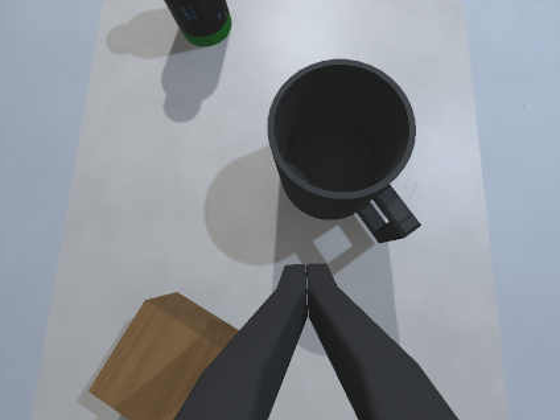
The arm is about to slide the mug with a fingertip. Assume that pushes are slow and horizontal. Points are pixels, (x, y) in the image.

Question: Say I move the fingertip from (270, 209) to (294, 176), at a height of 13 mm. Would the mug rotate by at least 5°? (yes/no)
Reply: yes

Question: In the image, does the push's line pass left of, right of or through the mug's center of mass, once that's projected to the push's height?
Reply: Left of it

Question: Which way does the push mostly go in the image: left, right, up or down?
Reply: up
